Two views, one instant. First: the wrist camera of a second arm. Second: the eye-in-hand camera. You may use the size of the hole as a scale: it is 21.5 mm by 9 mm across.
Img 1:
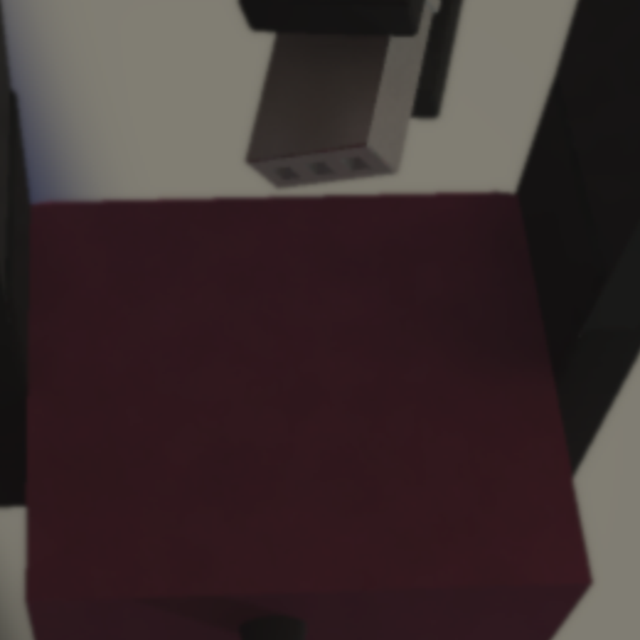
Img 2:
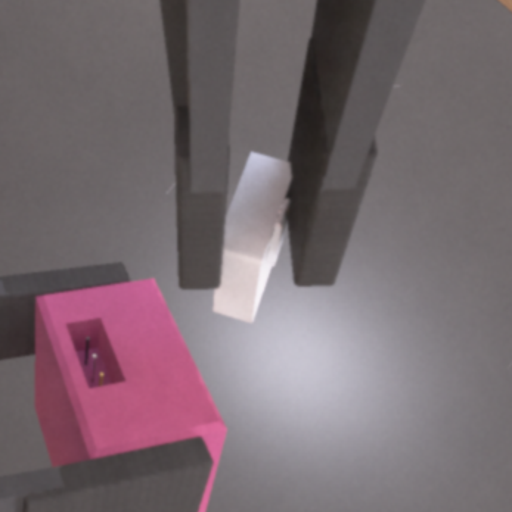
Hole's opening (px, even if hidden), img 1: (242, 237)
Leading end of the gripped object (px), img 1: (319, 168)
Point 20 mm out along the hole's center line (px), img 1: (232, 101)
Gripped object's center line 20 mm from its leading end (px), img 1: (347, 45)
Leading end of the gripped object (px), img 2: (247, 276)
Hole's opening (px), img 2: (94, 351)
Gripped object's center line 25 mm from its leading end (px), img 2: (255, 213)
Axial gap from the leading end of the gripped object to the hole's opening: 32 mm
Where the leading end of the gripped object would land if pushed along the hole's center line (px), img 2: (223, 374)
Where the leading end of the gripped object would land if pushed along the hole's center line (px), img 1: (341, 363)
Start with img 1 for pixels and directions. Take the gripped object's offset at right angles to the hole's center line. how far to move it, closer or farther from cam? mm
closer, 30 mm
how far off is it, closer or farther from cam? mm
farther, 30 mm
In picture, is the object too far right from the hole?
Yes
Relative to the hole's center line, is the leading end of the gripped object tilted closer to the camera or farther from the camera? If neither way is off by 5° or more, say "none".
Farther
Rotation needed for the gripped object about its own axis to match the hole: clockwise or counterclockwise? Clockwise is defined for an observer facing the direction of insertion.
Counterclockwise
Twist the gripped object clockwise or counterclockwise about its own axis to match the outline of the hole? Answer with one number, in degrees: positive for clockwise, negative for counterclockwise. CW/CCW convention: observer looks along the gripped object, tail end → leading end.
-38
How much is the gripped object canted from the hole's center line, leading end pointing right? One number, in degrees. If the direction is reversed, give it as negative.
-17
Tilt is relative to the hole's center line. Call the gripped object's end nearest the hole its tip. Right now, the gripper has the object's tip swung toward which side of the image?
Left
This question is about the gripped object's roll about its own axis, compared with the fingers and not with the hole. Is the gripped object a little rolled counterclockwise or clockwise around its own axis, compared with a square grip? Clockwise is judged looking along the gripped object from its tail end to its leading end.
Clockwise
